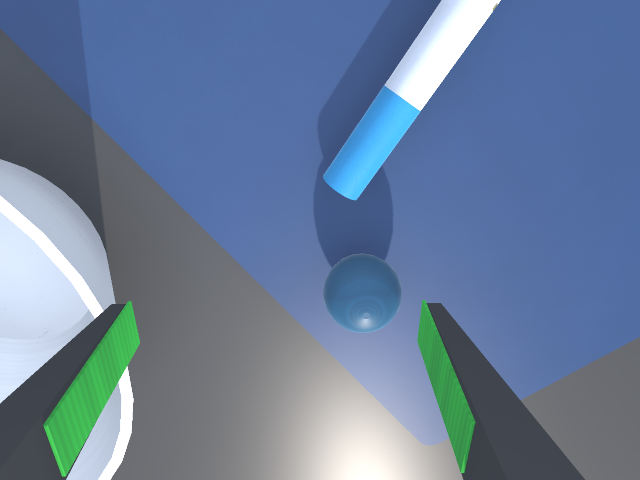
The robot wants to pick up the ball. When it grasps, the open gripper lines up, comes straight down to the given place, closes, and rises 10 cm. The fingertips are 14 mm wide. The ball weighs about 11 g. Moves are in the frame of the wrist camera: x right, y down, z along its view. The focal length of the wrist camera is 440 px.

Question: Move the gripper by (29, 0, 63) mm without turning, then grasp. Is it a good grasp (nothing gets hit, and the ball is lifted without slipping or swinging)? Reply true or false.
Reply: true

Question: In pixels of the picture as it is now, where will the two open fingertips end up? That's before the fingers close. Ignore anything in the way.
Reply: (269, 293) and (455, 293)

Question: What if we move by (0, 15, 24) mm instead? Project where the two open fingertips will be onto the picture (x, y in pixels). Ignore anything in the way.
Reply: (166, 352) and (402, 351)

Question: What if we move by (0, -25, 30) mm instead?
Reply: (172, 233) and (399, 232)

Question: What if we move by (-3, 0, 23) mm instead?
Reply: (157, 308) and (394, 307)

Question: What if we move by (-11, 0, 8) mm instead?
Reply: (111, 317) and (377, 316)

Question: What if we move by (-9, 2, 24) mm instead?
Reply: (140, 314) and (377, 313)

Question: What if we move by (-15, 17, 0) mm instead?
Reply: (81, 384) and (365, 382)

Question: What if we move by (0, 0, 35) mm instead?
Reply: (176, 303) and (397, 303)
